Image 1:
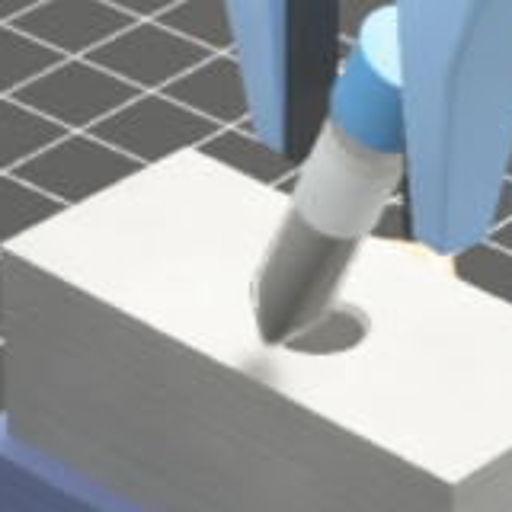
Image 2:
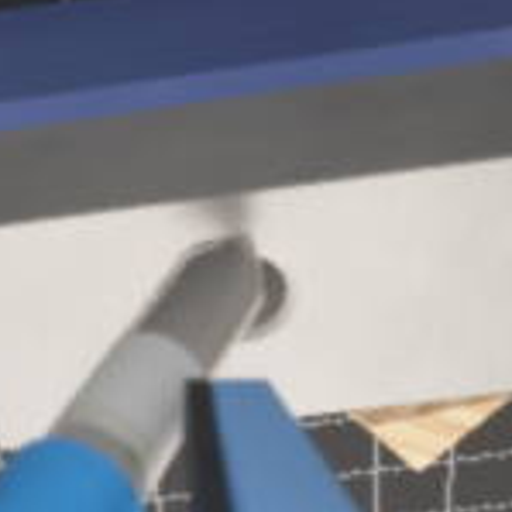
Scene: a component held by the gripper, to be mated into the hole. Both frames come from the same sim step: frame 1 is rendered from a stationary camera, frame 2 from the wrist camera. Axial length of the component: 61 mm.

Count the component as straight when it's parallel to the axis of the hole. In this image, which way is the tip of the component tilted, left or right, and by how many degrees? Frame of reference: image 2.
Right, 25 degrees
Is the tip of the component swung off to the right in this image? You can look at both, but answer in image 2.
Yes.
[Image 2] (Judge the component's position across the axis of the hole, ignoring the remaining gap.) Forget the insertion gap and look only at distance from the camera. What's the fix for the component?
Move it away from the camera.
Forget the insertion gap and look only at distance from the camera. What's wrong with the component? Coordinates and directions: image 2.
Too close to the camera.
